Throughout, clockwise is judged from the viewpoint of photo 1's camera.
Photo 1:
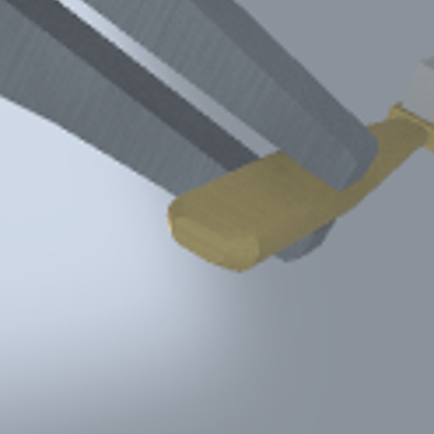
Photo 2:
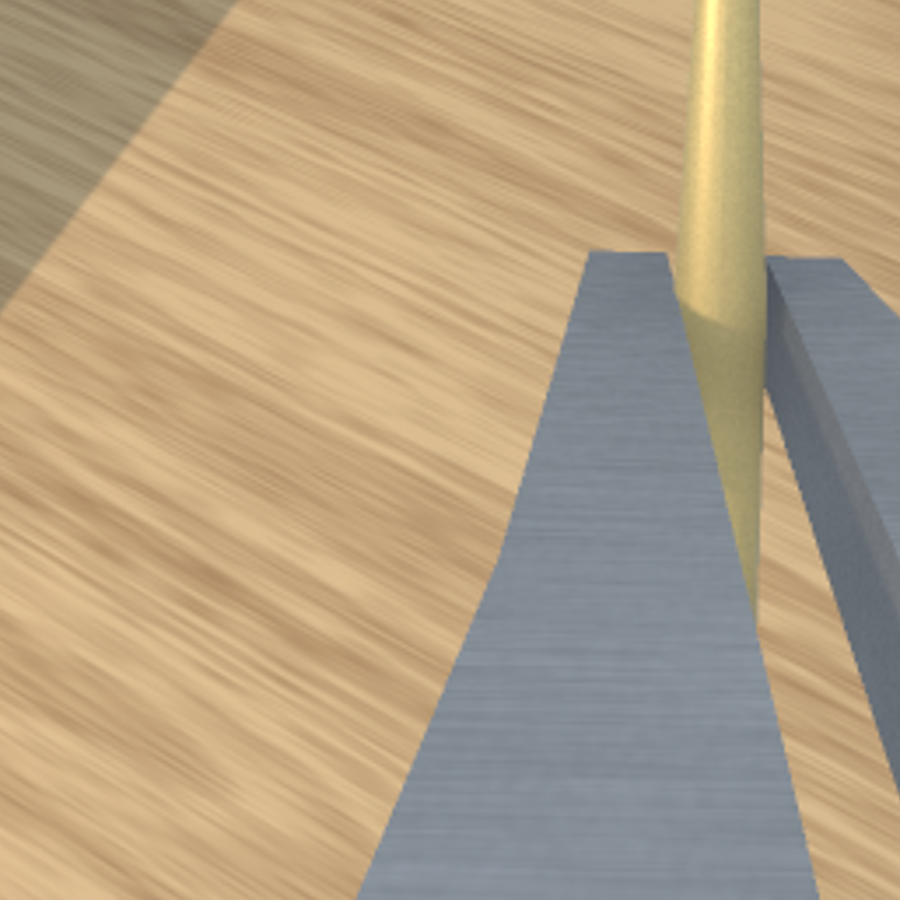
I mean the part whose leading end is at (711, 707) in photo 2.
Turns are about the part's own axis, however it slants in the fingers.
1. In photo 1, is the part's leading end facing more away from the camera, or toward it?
toward
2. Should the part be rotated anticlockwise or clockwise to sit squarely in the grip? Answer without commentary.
clockwise
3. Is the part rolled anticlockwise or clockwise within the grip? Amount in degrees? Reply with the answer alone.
anticlockwise, 8°
